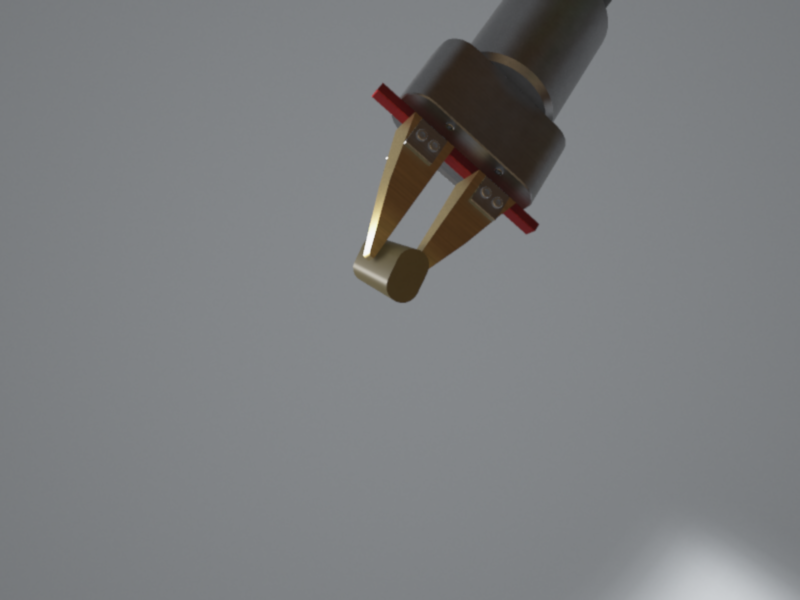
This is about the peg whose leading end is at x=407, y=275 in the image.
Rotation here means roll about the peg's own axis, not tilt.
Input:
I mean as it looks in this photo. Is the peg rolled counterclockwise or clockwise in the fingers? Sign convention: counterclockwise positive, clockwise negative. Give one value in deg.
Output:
13.2
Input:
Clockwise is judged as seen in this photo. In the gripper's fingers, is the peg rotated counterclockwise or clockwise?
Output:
counterclockwise
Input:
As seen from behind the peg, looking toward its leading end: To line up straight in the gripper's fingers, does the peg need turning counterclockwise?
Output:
yes
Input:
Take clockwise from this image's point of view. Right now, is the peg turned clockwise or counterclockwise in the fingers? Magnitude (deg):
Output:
counterclockwise, 13.2°
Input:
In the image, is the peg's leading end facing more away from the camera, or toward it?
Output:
toward
